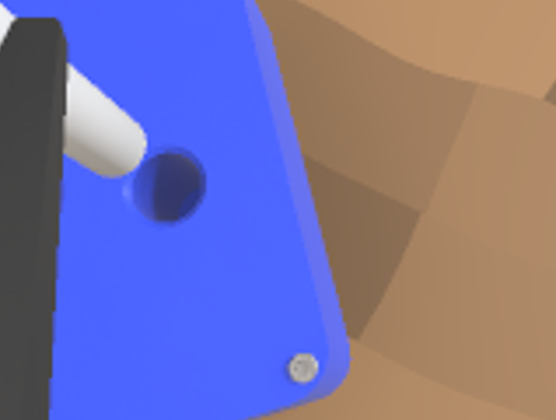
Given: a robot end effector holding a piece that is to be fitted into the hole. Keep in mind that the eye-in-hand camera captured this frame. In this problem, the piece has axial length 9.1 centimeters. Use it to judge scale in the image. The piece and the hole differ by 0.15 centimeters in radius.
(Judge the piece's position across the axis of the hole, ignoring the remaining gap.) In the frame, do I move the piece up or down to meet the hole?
down
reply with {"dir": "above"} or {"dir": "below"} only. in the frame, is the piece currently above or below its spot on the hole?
{"dir": "above"}
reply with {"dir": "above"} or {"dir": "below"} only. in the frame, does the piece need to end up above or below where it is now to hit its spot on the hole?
{"dir": "below"}
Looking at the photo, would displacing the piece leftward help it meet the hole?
No
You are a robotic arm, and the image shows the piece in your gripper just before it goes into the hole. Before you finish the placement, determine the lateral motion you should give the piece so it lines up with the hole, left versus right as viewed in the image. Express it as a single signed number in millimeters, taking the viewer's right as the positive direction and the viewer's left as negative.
+2.3 mm
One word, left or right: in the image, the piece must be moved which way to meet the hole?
right
